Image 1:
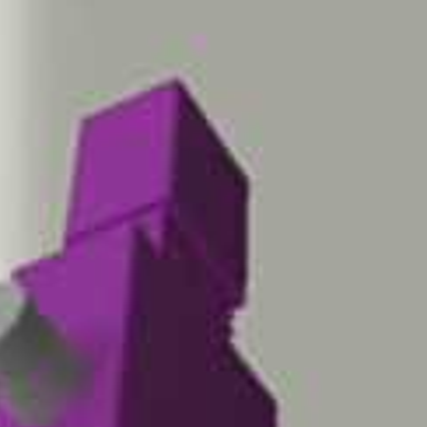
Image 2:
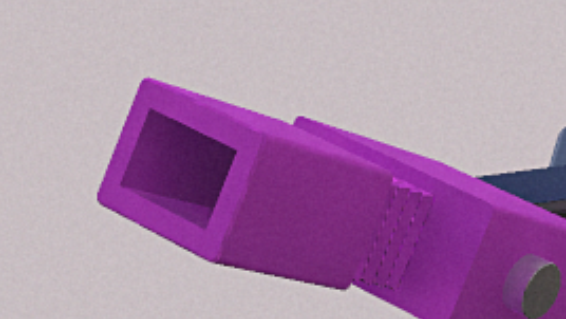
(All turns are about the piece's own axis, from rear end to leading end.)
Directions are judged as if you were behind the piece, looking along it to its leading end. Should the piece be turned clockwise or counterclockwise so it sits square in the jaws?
clockwise
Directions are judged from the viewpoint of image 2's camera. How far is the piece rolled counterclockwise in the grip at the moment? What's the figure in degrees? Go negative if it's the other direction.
-27.4
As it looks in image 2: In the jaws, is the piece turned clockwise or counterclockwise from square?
clockwise
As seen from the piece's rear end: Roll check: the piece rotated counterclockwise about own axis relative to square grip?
yes
